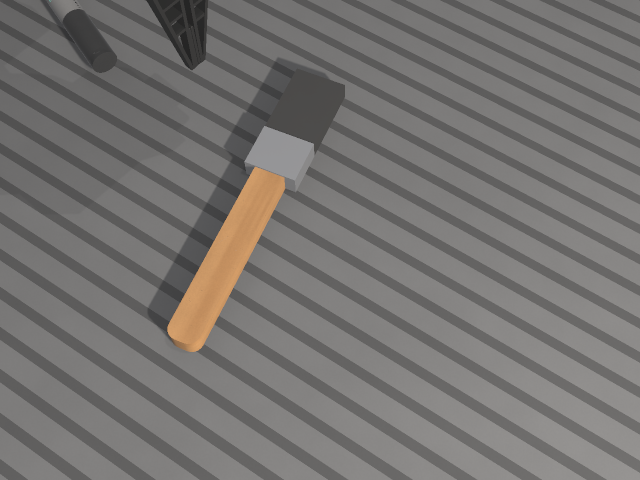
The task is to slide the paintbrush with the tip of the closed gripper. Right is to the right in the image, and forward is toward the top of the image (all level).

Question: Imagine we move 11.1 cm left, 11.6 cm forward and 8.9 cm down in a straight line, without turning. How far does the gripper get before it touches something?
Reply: About 12.6 cm
